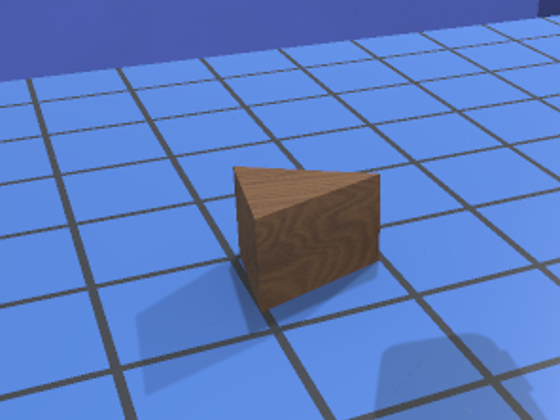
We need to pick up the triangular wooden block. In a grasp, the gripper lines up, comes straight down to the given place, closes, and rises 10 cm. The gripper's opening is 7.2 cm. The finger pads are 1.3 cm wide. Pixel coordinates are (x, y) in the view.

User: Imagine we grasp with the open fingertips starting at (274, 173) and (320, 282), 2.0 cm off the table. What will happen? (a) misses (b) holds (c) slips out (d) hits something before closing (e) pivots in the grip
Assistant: b
